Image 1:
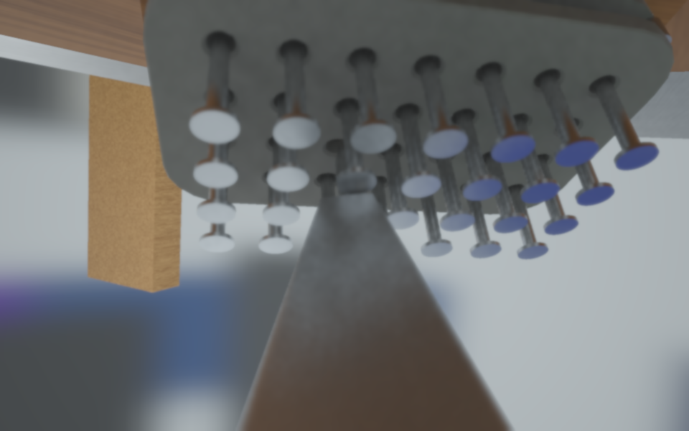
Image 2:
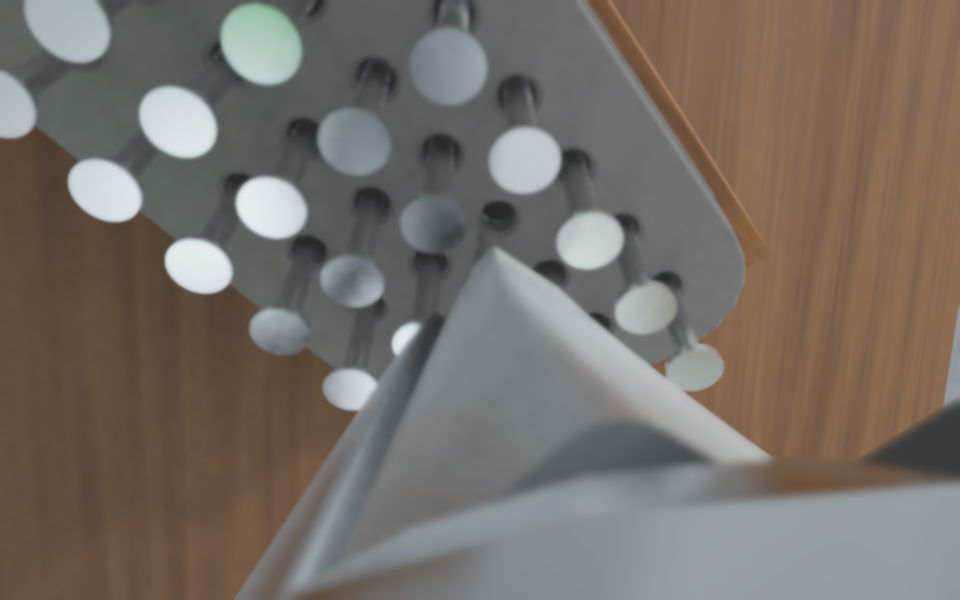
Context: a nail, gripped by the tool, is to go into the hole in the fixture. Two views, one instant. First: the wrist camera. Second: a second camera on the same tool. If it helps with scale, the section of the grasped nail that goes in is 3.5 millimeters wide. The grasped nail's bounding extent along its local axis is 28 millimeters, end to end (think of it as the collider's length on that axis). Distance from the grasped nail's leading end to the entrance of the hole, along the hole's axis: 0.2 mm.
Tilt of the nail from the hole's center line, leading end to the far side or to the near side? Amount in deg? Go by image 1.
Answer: Far side, 6 deg

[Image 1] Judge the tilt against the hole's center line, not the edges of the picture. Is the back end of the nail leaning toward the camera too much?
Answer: Yes

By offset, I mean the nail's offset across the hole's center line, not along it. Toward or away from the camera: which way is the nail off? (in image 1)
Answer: Toward the camera

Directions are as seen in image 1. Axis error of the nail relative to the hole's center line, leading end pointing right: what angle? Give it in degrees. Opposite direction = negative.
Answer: -1

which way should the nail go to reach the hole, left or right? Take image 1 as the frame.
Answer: left

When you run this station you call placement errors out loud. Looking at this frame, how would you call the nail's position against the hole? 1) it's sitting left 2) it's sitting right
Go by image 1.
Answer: 2
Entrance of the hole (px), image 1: [336, 148]
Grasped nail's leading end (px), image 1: [340, 146]
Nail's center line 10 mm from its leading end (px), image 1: [344, 179]
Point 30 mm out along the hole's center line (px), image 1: [347, 266]
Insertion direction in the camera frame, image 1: [-0.08, -0.85, 0.52]
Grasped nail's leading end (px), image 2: [490, 219]
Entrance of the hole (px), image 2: [498, 218]
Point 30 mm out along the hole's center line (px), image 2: [503, 356]
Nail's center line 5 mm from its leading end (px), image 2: [487, 240]
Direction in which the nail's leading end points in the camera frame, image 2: [0.08, -0.65, 0.75]
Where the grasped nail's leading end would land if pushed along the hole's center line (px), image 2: [490, 219]
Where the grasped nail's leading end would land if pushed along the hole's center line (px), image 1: [340, 145]
